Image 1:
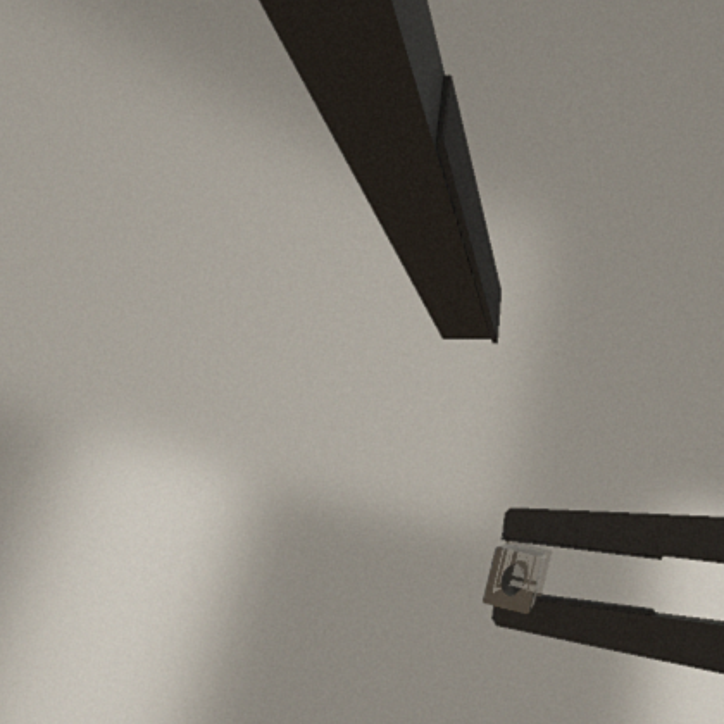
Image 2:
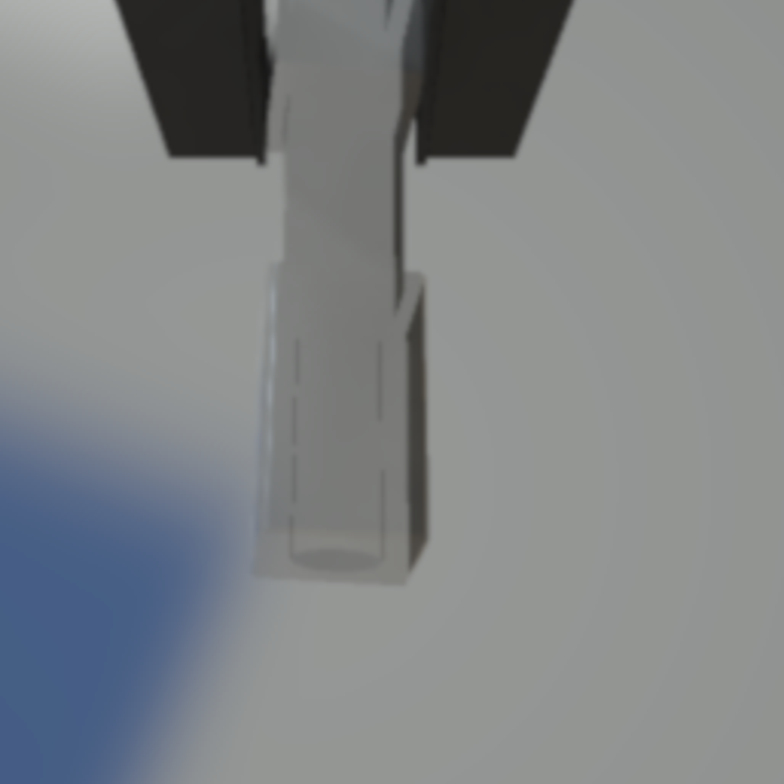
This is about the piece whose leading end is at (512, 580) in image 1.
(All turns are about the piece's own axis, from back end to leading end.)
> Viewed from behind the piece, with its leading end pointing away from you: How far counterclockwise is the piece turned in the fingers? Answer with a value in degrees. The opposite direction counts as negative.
+6.8
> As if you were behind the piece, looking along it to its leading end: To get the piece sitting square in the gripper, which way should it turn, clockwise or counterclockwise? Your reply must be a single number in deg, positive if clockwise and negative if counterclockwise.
+6.8
